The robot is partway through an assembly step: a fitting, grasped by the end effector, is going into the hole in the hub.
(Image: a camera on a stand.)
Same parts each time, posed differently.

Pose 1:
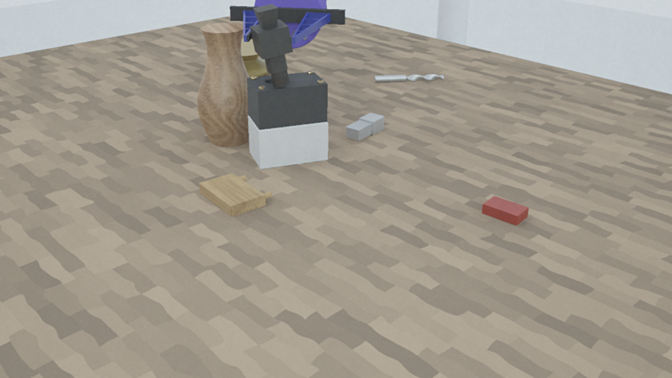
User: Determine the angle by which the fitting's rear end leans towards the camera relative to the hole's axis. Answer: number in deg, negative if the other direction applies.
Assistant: 2

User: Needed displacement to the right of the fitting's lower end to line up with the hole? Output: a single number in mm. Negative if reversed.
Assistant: -7
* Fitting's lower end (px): (280,84)
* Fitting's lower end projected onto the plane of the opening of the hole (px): (280,88)

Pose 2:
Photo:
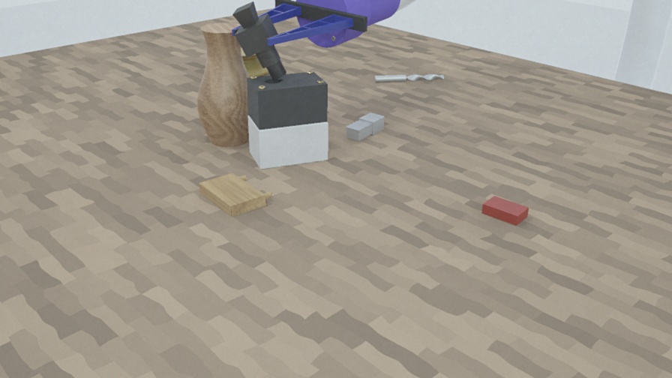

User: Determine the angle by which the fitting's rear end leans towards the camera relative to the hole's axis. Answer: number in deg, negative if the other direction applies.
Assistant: 0

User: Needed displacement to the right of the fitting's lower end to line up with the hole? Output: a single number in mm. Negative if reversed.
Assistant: -6
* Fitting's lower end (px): (278,76)
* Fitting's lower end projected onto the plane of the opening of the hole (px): (278,80)

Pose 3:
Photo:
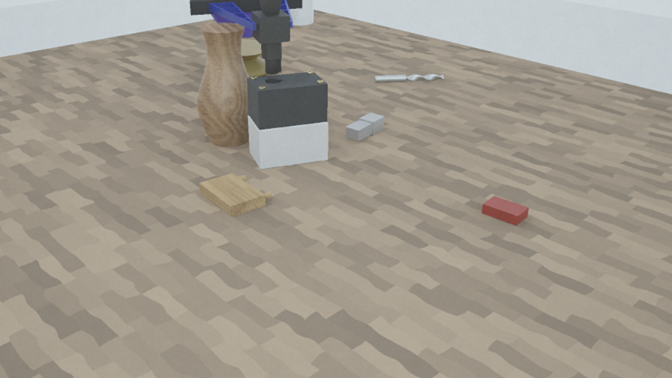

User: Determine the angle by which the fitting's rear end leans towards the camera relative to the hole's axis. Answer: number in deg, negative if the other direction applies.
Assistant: 0

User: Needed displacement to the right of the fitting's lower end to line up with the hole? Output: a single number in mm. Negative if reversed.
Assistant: 0
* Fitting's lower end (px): (272,72)
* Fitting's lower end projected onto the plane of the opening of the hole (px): (272,81)

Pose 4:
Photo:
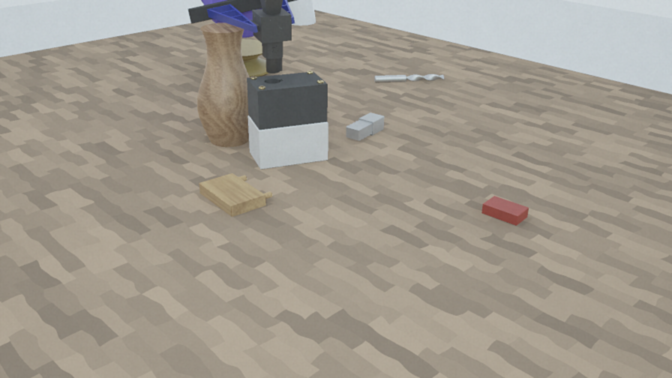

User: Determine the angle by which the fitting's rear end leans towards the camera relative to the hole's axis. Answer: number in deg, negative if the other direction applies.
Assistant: 2

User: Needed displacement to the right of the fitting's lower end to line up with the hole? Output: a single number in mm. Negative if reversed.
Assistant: -1
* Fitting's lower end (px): (273,71)
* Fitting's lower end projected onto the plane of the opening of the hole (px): (273,81)

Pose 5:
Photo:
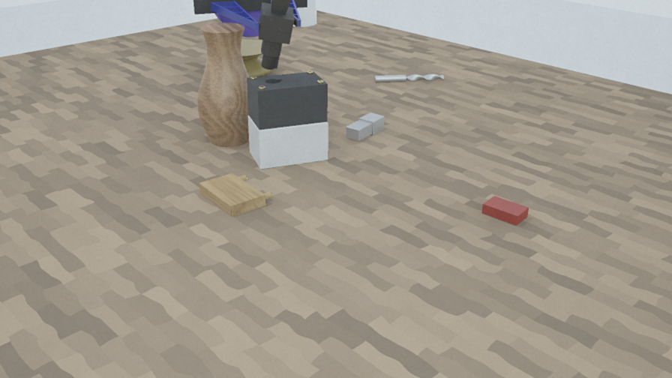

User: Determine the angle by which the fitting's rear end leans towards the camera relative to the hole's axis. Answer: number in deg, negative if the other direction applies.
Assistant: 10

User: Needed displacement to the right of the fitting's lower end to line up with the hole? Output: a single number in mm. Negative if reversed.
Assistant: 4
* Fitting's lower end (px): (267,66)
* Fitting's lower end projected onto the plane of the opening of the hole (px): (268,81)

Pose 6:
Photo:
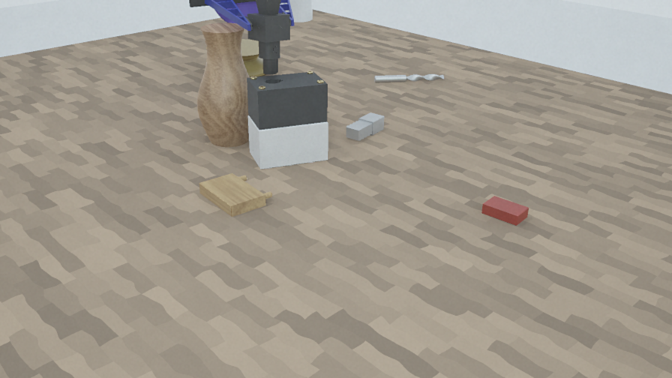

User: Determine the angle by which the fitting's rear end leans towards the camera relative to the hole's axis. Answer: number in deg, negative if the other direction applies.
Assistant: -6

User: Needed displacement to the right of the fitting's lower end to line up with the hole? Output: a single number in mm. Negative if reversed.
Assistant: 2
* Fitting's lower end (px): (270,73)
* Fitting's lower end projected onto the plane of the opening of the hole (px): (270,78)

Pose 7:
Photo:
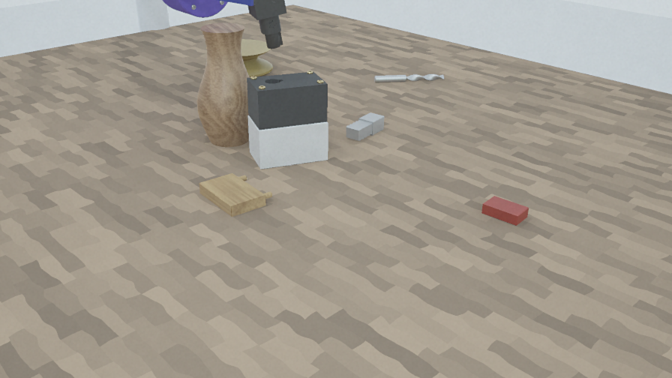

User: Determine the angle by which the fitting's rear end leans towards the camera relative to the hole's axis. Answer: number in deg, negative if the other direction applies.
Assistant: 3

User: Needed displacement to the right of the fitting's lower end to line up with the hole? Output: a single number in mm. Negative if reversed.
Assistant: -2
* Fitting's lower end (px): (274,46)
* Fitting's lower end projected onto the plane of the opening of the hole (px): (274,77)

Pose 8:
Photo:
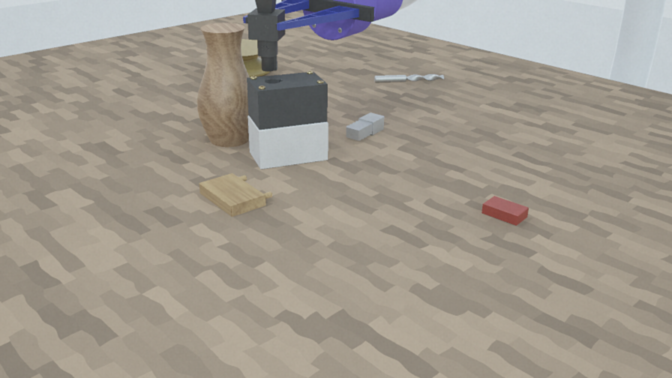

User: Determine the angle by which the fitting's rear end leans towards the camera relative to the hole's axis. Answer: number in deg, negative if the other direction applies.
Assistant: 0

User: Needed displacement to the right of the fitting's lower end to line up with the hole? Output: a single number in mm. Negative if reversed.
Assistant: 4
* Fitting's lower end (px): (268,69)
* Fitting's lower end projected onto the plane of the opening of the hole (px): (268,76)
